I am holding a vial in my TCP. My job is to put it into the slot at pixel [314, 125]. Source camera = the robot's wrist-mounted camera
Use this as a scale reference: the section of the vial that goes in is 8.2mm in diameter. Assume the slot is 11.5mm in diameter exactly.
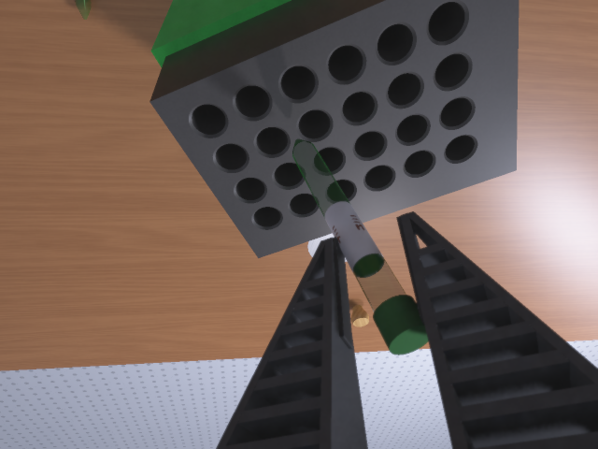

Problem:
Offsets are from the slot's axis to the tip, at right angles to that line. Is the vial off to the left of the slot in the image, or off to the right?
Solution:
It's off to the left.
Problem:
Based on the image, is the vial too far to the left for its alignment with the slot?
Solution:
Yes
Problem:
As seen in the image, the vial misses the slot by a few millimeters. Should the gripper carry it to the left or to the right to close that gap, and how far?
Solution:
To the right, 7.1 mm
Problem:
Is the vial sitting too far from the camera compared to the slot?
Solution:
Yes
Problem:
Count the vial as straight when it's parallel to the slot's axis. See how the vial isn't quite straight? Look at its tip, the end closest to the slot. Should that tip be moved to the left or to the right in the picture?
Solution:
Right
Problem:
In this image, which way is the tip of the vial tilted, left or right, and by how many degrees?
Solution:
Left, 10 degrees
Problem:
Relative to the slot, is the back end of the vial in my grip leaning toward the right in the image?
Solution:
Yes
